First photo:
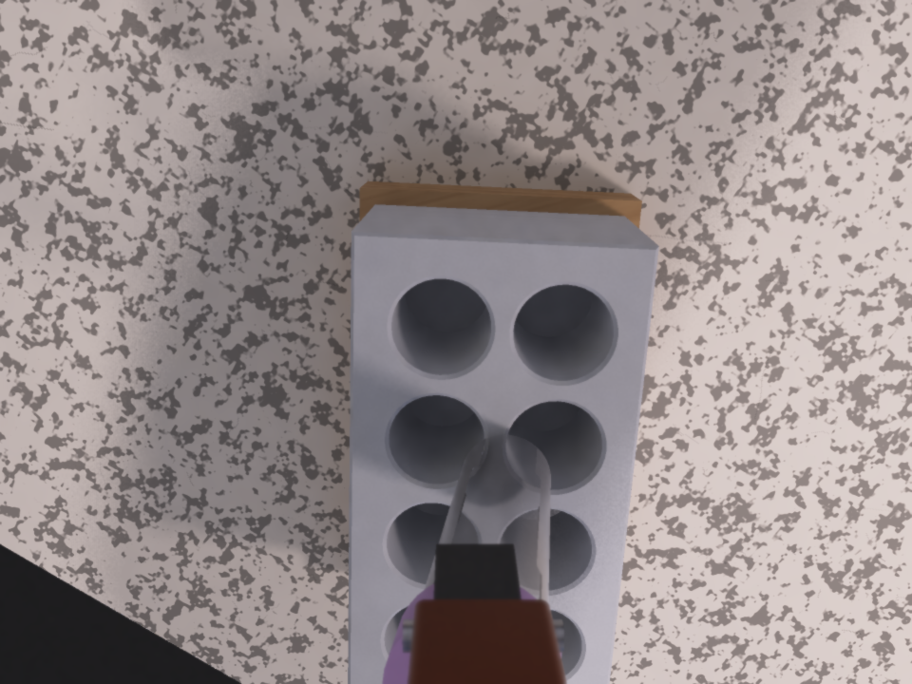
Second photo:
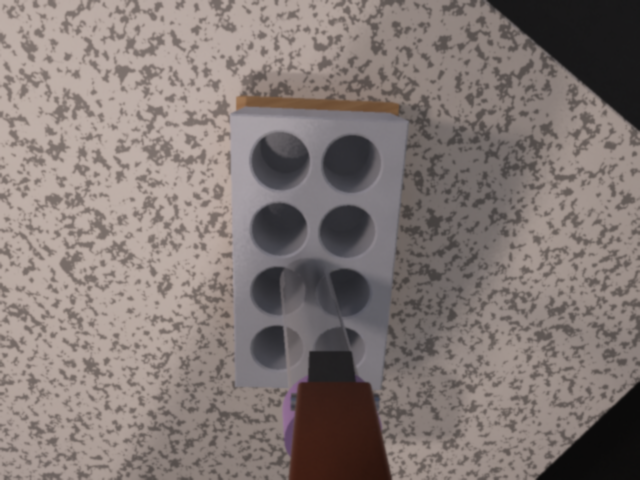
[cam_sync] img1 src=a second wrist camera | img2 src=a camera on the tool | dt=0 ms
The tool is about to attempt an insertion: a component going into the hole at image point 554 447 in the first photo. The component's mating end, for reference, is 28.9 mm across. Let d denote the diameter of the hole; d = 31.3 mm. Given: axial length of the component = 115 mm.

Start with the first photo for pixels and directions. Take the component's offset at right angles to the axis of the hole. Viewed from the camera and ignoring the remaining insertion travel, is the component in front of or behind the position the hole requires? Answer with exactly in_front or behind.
behind

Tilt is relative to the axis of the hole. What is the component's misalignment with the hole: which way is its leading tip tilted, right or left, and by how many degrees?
Right, 5 degrees

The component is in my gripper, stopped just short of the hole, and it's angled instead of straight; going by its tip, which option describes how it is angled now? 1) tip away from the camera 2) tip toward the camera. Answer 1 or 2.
1

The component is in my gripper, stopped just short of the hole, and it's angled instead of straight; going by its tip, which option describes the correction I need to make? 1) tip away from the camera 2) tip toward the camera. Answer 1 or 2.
2

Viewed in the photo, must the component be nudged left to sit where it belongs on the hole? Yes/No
No
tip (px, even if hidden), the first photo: [506, 476]
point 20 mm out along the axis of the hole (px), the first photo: [560, 474]
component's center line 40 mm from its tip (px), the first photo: [497, 528]
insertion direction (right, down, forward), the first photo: [0.02, -0.29, 0.96]
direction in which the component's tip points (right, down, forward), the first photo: [0.12, -0.21, 0.97]
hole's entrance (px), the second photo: [278, 292]
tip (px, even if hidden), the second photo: [305, 280]
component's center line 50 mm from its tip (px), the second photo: [314, 330]
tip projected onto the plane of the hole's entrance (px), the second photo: [305, 278]
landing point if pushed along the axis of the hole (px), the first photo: [505, 472]

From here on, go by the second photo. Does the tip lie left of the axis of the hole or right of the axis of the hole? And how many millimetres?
right, 14.6 mm

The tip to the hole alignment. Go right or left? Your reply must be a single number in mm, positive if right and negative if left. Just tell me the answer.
-14.6
